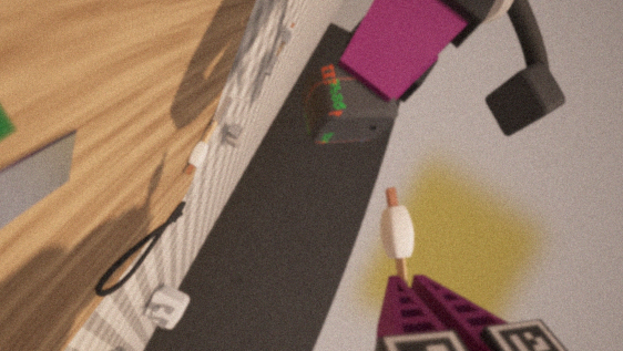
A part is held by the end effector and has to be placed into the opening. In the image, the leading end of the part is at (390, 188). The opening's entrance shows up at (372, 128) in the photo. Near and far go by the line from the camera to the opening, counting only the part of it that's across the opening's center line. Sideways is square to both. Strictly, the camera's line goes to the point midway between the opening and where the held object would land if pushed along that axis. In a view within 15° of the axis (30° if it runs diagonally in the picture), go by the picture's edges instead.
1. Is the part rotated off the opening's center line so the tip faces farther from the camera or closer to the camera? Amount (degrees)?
0°
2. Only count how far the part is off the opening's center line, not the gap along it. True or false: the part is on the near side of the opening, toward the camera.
True
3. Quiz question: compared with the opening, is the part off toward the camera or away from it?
Toward it
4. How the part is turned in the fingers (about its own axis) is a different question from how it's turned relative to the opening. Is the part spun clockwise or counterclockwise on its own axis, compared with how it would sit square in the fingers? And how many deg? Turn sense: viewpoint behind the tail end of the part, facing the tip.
Hard to tell from this view: somewhere between 7° clockwise and 35° counterclockwise. I'd look again from closer, or from another side.
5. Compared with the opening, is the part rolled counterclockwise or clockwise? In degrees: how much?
Unclear from this view: probably between 25° clockwise and 16° counterclockwise. I'd look again from closer, or from another side.
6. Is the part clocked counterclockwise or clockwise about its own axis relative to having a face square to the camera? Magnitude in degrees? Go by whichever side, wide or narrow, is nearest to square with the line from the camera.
Unclear from this view: somewhere between 44° clockwise and 3° clockwise. A closer look or another angle would help.
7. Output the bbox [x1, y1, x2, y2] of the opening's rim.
[366, 126, 378, 131]
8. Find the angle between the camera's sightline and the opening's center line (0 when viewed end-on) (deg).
73
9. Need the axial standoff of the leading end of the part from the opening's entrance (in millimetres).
19.7
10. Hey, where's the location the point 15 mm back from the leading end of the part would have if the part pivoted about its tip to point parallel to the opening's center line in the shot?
(397, 242)
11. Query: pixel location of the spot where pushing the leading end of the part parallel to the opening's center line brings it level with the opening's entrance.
(377, 121)
